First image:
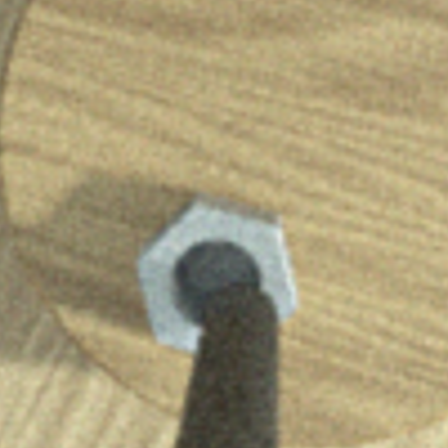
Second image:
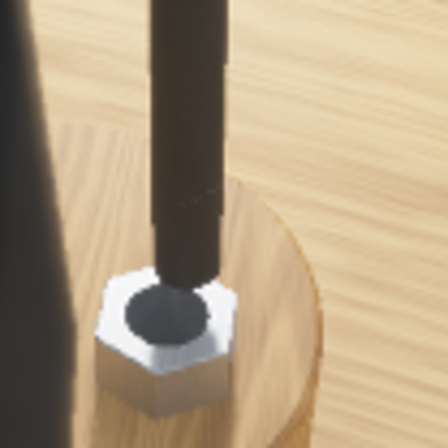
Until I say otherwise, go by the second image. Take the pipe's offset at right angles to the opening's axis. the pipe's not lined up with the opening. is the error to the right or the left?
to the right
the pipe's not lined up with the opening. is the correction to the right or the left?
to the left
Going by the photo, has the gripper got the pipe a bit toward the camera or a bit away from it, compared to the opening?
A bit away from the camera, 4.2 mm.
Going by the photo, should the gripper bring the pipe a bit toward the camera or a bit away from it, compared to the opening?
A bit toward the camera, 4.2 mm.
